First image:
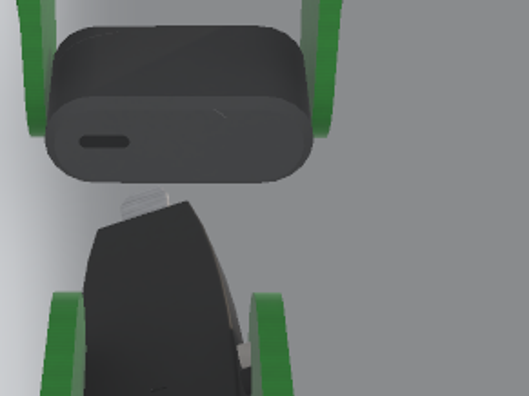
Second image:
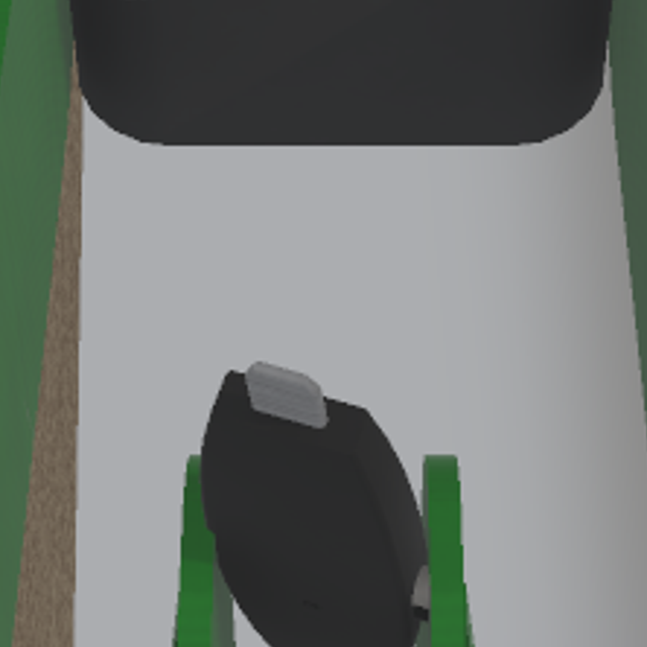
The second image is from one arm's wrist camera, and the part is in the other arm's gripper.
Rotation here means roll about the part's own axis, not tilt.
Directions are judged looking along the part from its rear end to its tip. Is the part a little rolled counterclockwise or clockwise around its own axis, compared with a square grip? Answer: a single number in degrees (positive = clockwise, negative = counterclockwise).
-19
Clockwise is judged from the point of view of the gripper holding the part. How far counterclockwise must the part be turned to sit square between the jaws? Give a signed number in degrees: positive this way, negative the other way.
-19
